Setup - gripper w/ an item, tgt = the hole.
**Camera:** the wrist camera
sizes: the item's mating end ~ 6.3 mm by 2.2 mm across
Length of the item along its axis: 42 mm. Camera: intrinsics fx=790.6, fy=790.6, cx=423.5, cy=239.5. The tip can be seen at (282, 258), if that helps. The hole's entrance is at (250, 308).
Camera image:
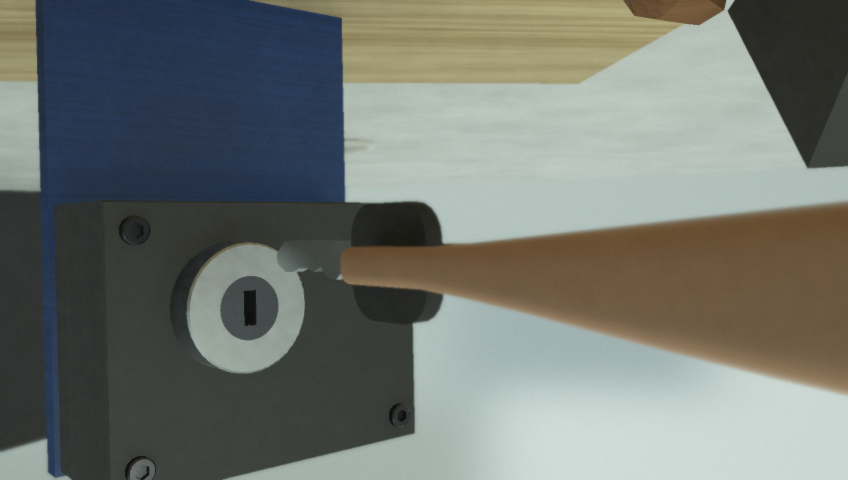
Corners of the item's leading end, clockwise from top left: (277, 253), (287, 252), (288, 263), (277, 263)
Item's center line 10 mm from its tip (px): (312, 259)
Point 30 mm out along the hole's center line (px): (339, 320)
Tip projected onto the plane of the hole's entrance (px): (254, 257)
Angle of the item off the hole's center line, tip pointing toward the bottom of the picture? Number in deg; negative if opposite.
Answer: 0
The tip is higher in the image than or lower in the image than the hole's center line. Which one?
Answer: Higher
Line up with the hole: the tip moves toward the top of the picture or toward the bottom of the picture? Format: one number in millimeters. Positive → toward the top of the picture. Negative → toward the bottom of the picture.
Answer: -9.8
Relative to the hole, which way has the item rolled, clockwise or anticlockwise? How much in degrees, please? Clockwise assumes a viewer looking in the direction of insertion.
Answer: 1° anticlockwise
